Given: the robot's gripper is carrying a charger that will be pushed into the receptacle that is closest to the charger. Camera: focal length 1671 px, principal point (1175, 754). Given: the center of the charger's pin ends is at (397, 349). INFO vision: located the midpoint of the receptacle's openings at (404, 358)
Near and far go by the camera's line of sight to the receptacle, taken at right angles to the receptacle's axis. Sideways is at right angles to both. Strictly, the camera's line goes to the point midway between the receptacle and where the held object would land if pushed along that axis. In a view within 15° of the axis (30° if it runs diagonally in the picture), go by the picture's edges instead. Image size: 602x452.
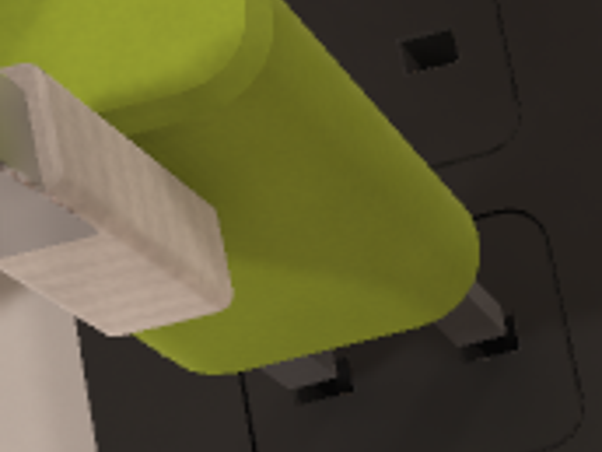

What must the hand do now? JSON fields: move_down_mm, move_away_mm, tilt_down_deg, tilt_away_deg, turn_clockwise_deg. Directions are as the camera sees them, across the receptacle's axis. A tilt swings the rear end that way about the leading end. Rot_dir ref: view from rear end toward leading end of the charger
{"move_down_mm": 0.3, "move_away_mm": 0.0, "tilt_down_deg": 0, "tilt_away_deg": 0, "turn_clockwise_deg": 0}
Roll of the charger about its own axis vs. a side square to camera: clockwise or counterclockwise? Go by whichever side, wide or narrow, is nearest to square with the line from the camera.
clockwise
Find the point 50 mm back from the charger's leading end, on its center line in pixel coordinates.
(159, 144)
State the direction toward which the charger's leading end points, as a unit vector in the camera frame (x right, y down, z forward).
[0.01, 0.17, 0.99]
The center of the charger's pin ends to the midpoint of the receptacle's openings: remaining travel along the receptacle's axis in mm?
3 mm
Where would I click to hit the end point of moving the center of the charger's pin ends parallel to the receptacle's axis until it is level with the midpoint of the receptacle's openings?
(406, 357)
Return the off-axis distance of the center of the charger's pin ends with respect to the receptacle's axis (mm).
0 mm
